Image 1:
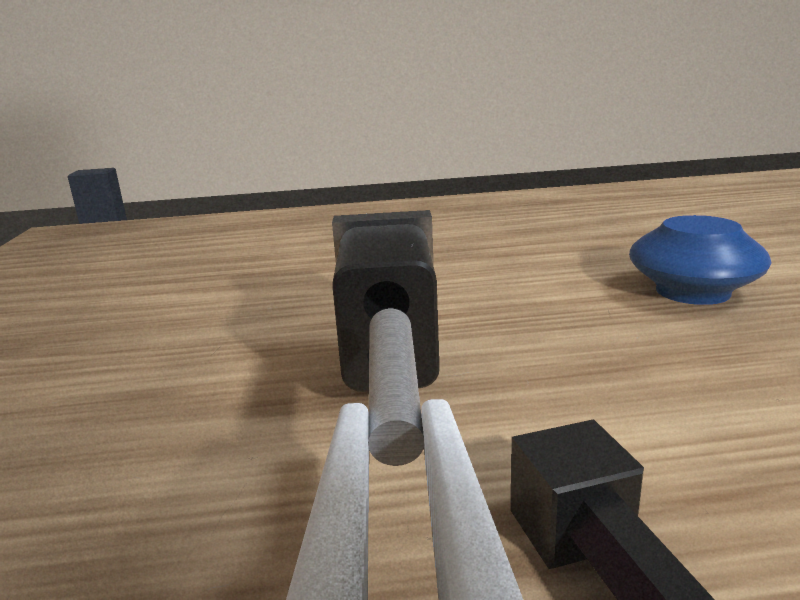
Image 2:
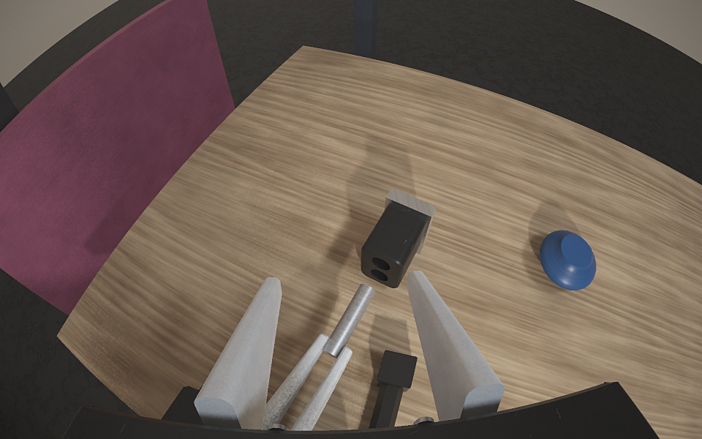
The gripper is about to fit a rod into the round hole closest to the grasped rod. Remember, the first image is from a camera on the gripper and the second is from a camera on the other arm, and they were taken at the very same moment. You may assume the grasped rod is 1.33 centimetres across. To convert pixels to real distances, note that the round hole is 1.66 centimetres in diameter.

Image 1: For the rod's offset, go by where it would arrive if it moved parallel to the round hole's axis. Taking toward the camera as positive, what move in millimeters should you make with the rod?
-1.6 mm

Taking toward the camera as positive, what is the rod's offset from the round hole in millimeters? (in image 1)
1.6 mm

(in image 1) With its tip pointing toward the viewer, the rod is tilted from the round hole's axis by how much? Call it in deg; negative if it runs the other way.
4

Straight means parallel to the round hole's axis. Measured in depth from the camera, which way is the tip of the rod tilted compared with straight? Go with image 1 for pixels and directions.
Toward the camera

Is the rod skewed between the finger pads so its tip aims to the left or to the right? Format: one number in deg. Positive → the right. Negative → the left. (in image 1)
0

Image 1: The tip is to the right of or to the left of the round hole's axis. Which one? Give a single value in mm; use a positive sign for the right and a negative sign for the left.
1.0

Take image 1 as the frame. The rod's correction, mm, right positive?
-1.0 mm
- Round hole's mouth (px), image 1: (386, 302)
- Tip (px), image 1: (390, 327)
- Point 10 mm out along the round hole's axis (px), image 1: (386, 313)
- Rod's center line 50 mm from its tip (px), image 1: (395, 421)
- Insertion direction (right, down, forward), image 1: [-0.03, -0.37, 0.93]
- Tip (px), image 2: (367, 288)
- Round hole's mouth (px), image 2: (380, 264)
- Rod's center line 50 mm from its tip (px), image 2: (335, 344)
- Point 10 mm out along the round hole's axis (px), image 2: (375, 273)
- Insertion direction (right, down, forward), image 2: [0.49, -0.72, 0.49]
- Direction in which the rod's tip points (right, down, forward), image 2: [0.48, -0.76, 0.44]
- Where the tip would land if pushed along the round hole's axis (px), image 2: (382, 263)
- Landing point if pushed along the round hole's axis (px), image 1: (389, 298)

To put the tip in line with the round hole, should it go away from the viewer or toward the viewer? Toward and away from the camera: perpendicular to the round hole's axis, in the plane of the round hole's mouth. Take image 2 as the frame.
Away

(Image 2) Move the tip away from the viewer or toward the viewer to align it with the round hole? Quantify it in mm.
Away, 1.7 mm
